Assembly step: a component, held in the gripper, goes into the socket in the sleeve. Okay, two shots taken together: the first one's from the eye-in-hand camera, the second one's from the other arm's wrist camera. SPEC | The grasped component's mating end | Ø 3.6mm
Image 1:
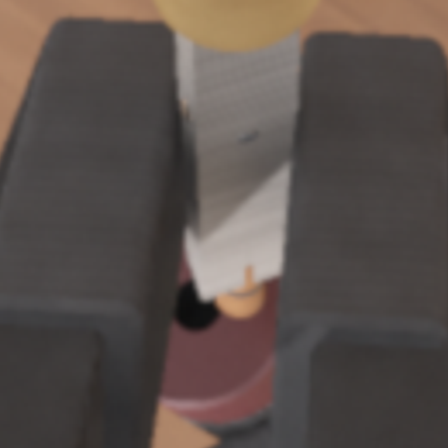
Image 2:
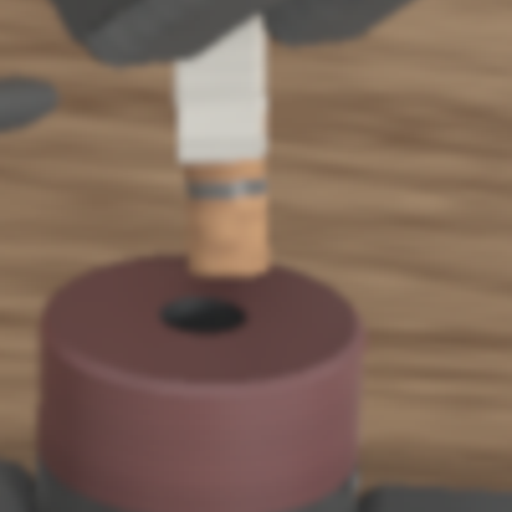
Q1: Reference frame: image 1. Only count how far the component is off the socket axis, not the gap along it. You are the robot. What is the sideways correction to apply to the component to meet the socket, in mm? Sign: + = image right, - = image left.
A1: -3.5 mm

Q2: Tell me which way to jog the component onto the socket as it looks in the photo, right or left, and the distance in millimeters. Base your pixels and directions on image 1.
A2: Left, 3.5 millimeters

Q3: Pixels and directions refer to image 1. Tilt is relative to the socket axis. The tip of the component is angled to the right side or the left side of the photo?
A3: It is angled to the left side.

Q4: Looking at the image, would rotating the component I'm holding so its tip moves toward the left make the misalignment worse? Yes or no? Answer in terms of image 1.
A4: Yes

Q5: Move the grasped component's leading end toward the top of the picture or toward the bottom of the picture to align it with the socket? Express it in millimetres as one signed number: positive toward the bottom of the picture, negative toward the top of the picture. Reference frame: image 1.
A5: 0.4

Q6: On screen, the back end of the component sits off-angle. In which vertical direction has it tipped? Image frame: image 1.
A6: Up
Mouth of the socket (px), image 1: (197, 304)
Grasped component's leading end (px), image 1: (240, 293)
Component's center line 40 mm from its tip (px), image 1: (237, 8)
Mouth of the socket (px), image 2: (203, 315)
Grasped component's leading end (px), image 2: (228, 270)
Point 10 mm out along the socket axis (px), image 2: (212, 104)
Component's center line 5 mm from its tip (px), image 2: (224, 159)
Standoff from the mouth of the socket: 0.7 mm
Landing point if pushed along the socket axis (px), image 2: (227, 285)
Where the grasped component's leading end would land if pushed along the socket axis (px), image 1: (243, 296)

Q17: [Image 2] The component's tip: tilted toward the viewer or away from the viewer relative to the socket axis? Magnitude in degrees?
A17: Toward, 18°

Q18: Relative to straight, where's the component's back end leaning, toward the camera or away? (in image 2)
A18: It's leaning away from the camera.

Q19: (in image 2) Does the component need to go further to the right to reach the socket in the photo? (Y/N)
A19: N

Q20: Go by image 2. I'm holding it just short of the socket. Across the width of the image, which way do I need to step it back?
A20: To the left.
